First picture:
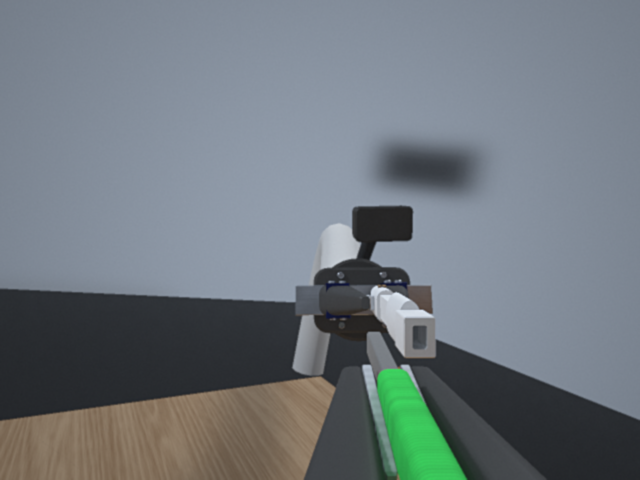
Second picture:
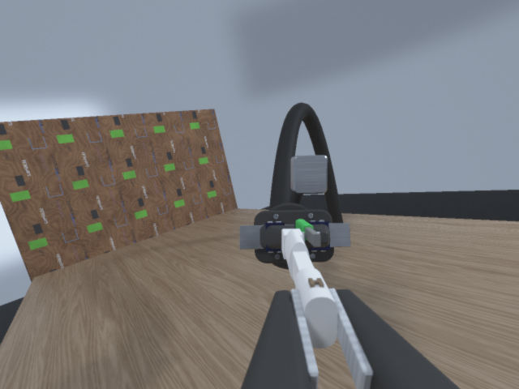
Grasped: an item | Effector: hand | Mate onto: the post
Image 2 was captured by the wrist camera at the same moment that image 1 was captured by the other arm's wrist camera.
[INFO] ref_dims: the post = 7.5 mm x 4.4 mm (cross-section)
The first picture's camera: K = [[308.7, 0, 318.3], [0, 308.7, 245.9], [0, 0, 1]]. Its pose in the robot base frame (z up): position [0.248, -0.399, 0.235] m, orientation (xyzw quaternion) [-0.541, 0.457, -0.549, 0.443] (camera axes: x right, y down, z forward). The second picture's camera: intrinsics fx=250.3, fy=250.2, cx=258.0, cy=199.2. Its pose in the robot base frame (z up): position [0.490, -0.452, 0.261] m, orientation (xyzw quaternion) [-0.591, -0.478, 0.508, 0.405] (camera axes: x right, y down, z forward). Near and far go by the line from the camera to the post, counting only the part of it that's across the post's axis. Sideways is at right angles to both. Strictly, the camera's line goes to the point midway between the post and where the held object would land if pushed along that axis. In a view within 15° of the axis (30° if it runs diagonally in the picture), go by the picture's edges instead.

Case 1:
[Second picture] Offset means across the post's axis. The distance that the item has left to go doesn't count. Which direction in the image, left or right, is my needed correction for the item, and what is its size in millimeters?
Right, 15.7 mm
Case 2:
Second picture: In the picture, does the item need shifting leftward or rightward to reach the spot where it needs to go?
It needs shifting rightward.
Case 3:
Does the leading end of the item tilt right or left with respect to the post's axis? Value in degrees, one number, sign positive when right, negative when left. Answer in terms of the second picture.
1
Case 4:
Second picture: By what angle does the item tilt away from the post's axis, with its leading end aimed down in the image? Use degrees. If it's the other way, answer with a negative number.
-7
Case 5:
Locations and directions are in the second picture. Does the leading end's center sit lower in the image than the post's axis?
no
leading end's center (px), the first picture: (419, 337)
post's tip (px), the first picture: (373, 342)
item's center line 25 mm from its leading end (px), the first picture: (400, 320)
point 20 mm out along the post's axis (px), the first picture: (364, 321)
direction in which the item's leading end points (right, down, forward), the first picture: [-0.01, -0.01, -1.00]
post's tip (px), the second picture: (317, 240)
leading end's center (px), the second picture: (290, 240)
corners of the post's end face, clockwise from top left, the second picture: (313, 234), (320, 234), (320, 246), (313, 247)
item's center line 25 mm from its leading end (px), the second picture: (296, 256)
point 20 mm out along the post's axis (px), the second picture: (326, 248)
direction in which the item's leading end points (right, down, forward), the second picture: [0.01, -0.17, 0.99]
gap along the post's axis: 1.8 mm
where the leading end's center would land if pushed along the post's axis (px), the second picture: (290, 239)
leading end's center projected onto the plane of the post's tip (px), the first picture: (421, 339)
